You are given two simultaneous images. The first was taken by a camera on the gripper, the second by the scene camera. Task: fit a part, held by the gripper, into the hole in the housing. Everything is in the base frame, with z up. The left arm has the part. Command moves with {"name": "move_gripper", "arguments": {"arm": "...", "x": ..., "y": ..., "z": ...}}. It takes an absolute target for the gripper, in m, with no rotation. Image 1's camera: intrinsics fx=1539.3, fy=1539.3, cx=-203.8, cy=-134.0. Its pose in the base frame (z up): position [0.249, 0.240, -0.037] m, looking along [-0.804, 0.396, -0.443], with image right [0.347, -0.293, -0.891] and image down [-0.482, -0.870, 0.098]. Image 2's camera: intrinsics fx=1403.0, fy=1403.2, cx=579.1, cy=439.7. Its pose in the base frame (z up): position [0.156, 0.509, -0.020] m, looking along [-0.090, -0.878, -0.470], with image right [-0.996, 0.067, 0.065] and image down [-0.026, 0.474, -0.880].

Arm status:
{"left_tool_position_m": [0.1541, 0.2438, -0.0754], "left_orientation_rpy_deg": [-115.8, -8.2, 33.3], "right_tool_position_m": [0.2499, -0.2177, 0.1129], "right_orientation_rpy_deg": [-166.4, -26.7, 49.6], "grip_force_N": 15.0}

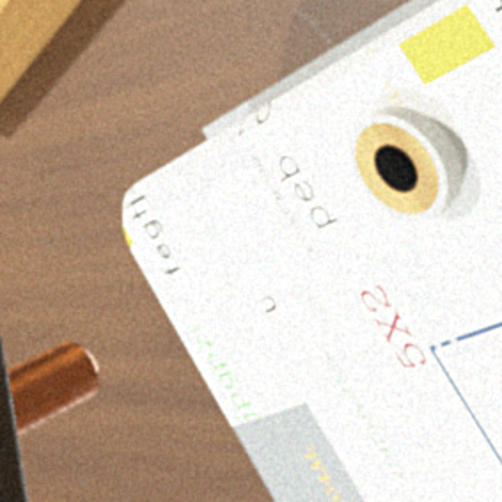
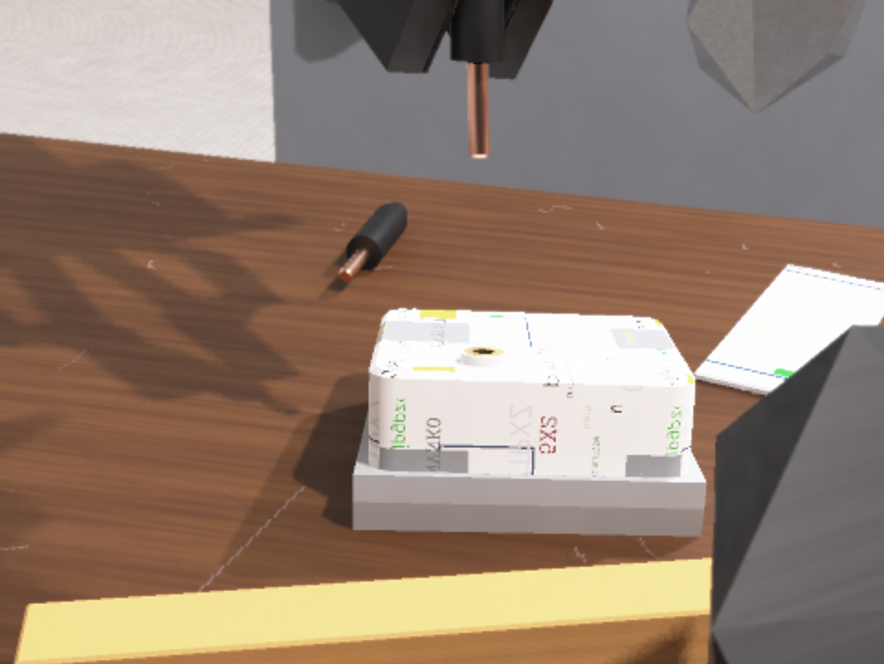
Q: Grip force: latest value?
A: 15.0 N
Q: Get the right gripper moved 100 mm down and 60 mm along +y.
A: {"name": "move_gripper", "arguments": {"arm": "right", "x": 0.2499, "y": -0.1577, "z": 0.0129}}
